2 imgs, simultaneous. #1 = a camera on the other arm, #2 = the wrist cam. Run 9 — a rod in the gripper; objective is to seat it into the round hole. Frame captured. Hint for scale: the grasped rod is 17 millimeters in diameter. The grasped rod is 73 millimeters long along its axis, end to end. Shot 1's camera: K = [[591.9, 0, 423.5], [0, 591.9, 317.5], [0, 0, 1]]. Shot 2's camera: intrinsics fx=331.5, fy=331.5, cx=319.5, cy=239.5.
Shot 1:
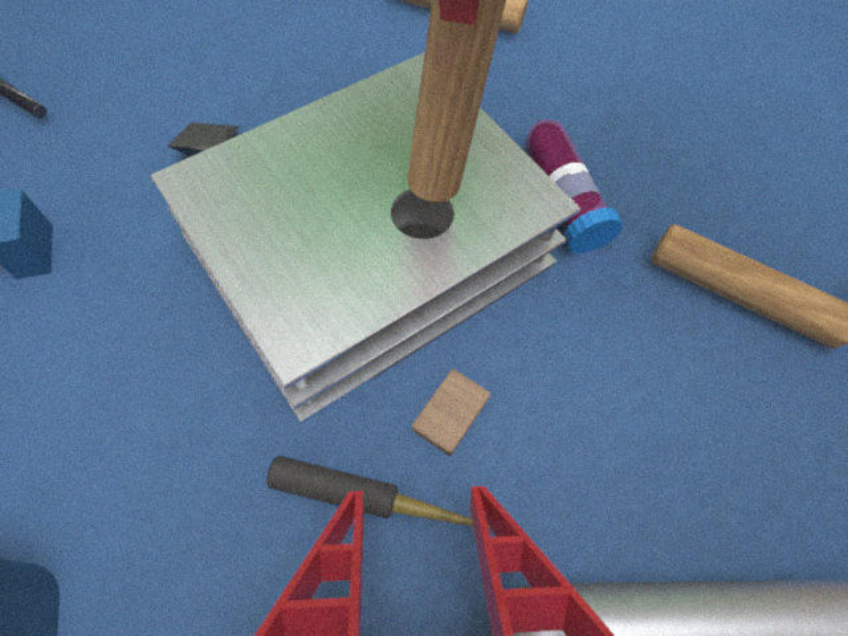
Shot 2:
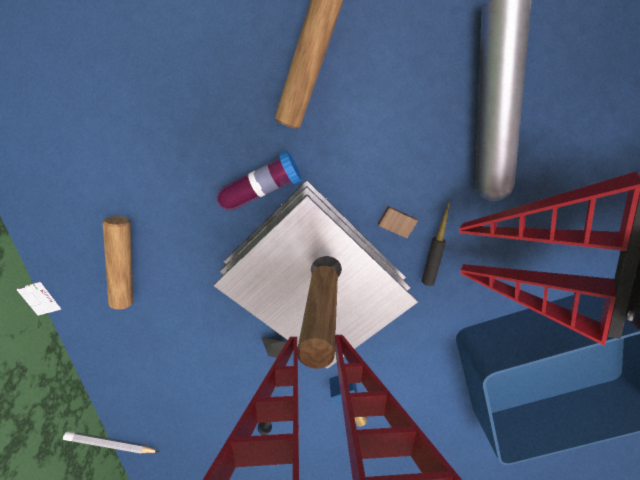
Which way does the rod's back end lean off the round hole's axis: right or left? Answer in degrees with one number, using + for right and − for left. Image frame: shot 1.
4
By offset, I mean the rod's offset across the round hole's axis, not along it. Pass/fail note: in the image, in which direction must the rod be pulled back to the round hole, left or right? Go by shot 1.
Left
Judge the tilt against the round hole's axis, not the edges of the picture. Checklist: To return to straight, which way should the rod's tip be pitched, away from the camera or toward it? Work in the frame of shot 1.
The tip should be pitched 6° away from the camera.
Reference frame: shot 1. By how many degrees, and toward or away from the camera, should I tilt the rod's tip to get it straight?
6 degrees, away from the camera.
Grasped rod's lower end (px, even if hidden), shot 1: (433, 184)
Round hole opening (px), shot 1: (422, 212)
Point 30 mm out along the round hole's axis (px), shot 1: (426, 149)
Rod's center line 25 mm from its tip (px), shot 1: (445, 120)
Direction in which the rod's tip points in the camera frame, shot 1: [-0.13, 0.54, 0.83]
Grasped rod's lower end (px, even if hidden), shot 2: (324, 276)
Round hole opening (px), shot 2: (326, 269)
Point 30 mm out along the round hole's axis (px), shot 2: (329, 295)
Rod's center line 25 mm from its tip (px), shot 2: (322, 297)
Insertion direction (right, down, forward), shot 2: [-0.04, -0.44, 0.90]
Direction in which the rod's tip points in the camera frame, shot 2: [0.07, -0.38, 0.92]
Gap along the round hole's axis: 13 mm
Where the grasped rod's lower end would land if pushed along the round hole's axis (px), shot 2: (323, 266)
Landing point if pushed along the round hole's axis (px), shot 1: (431, 209)
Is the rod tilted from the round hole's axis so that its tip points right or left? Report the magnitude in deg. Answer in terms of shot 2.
Right, 6 deg
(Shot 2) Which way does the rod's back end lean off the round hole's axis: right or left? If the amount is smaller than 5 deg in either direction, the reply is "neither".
Left
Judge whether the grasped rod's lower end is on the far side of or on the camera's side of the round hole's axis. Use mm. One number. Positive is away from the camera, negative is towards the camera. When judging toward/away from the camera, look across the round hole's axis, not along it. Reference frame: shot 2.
-3
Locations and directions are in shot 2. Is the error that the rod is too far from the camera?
No
